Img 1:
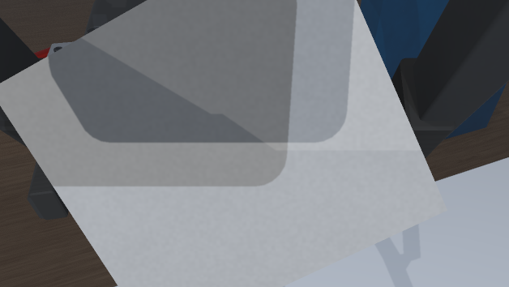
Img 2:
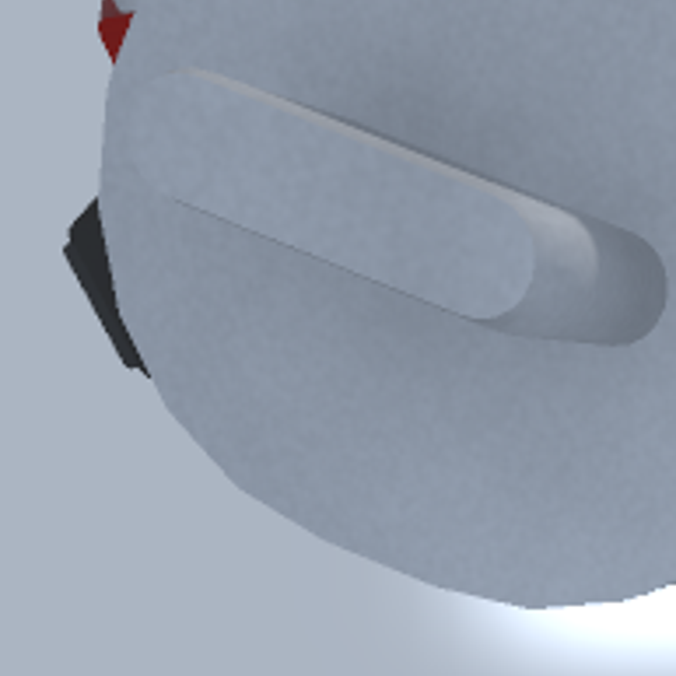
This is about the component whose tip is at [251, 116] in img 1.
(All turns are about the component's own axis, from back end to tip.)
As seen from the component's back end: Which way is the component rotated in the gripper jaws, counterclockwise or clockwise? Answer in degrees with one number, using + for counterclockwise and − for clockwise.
27.0

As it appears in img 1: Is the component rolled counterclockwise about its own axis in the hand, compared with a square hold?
Yes

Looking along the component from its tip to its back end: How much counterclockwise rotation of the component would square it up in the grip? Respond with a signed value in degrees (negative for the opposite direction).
27.0

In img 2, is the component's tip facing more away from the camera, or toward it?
Toward
